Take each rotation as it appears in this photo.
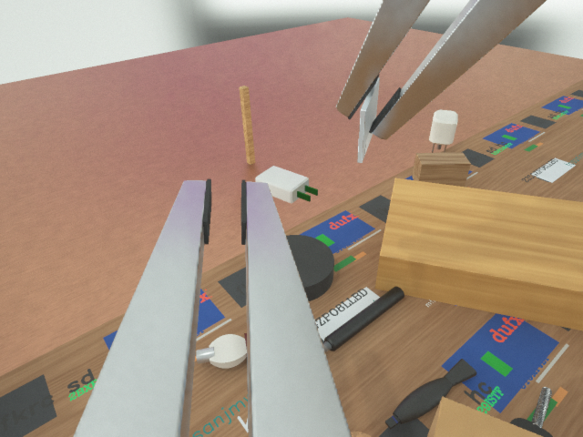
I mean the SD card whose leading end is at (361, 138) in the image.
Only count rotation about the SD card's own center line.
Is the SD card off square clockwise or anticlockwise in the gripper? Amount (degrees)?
anticlockwise, 30°

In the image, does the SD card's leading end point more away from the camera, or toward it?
toward
